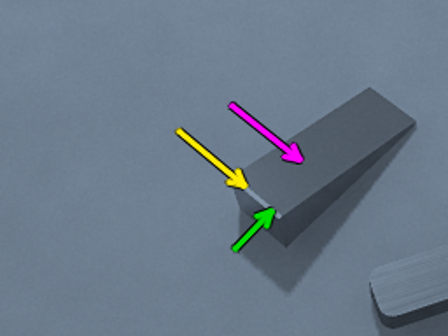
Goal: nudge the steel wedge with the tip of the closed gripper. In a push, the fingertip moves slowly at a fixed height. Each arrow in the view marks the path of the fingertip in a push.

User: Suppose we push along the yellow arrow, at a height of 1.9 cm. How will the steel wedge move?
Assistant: It slides, and turns counterclockwise by about 10° (seen from above).
